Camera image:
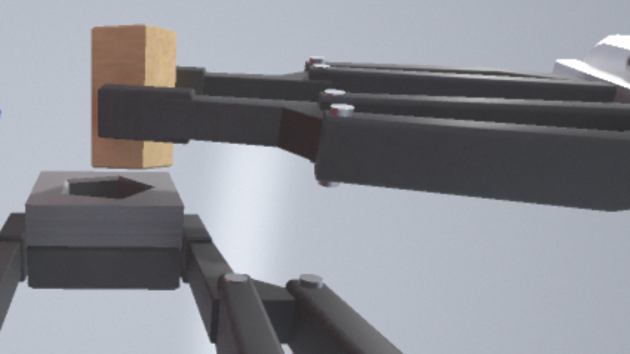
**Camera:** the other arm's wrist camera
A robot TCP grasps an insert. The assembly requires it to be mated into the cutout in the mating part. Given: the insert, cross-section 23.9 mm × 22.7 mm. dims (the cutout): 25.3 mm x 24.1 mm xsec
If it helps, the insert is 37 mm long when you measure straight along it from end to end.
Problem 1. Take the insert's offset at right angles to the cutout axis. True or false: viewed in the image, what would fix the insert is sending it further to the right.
False

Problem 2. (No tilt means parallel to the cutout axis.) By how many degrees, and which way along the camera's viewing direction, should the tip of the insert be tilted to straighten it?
8° away from the camera
